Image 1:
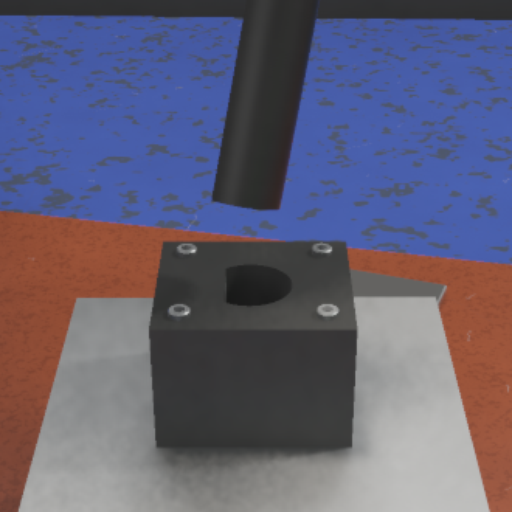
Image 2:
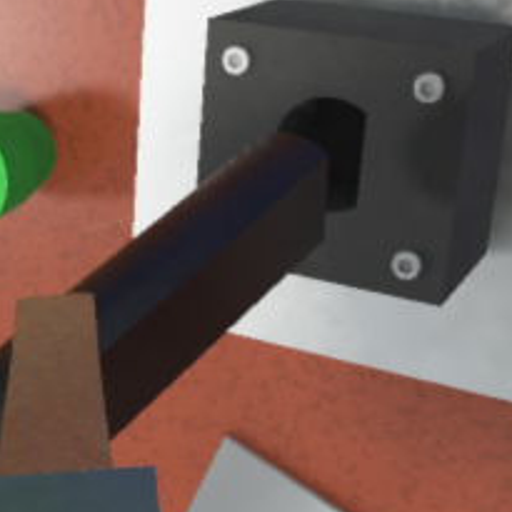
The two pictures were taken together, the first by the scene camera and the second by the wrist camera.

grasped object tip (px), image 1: (238, 200)
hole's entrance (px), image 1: (249, 284)
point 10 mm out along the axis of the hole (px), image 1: (249, 240)
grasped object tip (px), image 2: (295, 187)
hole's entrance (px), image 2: (328, 155)
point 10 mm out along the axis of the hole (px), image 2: (303, 170)
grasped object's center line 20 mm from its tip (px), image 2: (208, 263)
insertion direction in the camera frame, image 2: [0.48, -0.27, 0.84]
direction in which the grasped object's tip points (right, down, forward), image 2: [0.62, -0.49, 0.61]
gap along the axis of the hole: 19 mm
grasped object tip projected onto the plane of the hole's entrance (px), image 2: (341, 157)
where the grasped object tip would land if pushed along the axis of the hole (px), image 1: (239, 284)

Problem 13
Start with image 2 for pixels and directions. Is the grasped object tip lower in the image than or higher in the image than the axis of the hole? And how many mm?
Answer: 0 mm

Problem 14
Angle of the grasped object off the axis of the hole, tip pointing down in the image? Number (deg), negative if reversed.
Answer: -16

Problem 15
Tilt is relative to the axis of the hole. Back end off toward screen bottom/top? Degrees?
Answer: Toward screen bottom, 16°

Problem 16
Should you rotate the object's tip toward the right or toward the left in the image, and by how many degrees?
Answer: Toward the left, 11°

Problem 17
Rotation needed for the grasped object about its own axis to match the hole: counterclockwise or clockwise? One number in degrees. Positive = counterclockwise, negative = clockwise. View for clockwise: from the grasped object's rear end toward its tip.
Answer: 5

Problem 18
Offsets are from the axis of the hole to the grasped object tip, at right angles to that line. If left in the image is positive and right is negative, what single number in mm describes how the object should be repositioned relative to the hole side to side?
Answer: +2 mm

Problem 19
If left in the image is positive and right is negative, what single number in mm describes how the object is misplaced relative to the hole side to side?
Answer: -2 mm
